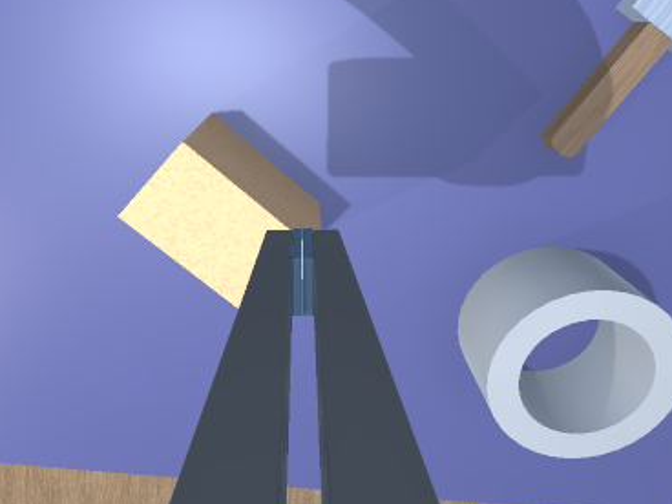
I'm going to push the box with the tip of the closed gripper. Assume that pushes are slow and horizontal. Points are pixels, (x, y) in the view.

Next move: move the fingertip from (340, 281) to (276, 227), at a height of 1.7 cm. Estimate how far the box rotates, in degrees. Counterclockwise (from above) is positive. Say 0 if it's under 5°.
0
